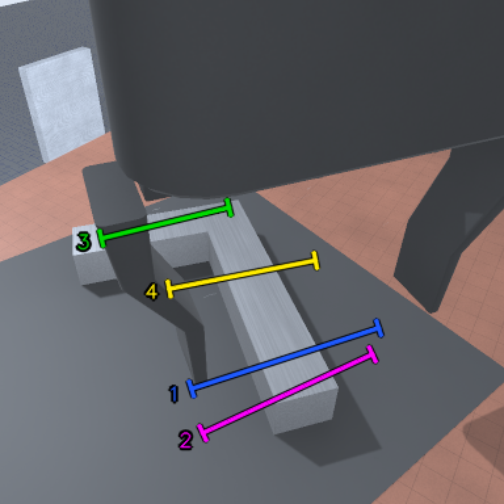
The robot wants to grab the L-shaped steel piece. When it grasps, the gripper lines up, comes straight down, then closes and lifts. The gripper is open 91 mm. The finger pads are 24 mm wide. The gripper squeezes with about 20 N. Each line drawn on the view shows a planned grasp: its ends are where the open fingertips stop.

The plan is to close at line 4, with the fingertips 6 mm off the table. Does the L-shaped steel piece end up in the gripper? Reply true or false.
true
